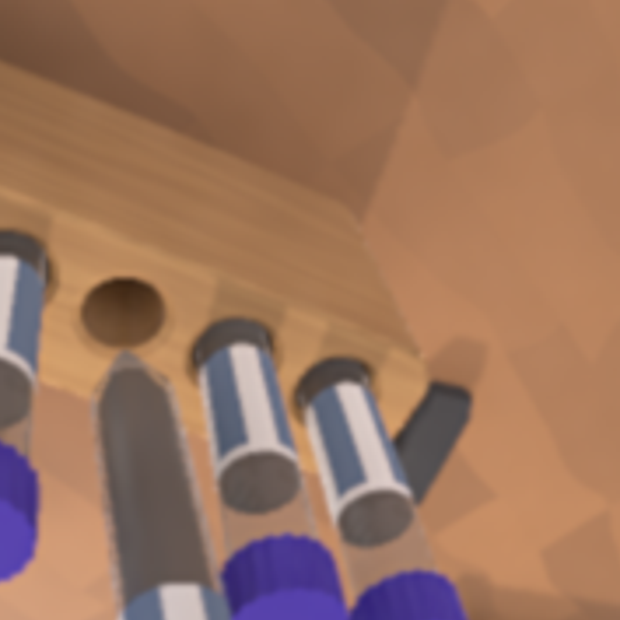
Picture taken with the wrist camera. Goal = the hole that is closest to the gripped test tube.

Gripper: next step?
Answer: Swing the gripped test tube's back end 4 degrees left, pivoting on its tip. Then slide it straight in.
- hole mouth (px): [123, 318]
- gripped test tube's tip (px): [125, 358]
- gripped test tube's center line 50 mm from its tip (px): [168, 593]
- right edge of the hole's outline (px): [167, 316]
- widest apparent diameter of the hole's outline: 87 px
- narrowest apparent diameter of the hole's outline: 73 px
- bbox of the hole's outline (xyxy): [80, 280, 167, 354]
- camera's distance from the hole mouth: 16.5 cm
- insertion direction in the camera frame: [0.00, -0.49, 0.87]
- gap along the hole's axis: 11.6 mm
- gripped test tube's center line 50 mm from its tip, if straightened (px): [135, 597]
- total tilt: 4 degrees
